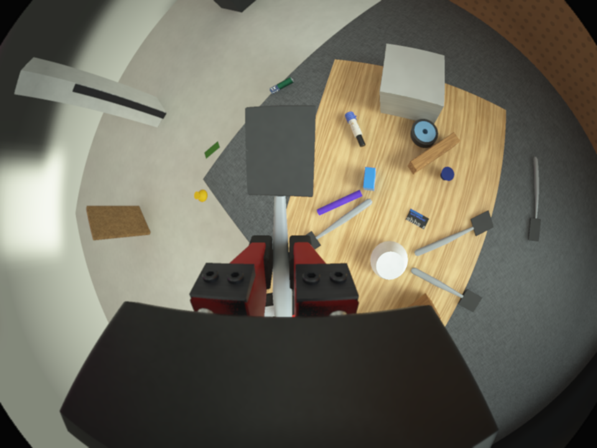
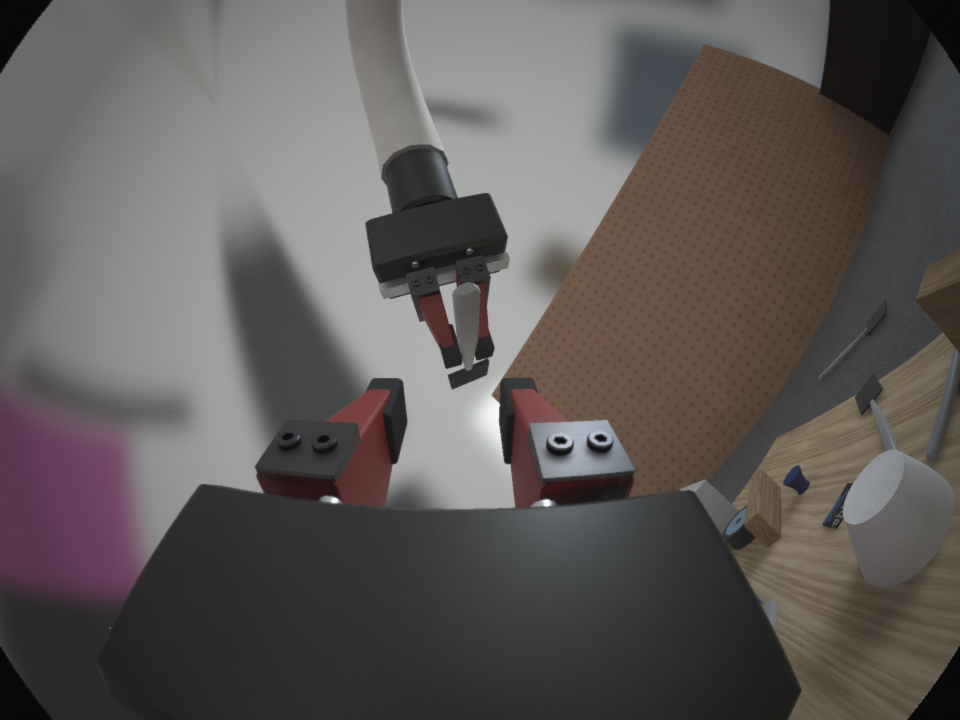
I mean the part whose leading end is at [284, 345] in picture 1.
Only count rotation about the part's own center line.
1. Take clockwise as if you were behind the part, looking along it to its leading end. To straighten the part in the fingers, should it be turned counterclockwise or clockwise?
Counterclockwise
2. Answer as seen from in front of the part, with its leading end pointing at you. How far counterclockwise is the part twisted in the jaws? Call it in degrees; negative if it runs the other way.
7.5
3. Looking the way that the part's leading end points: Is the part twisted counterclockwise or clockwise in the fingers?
Clockwise
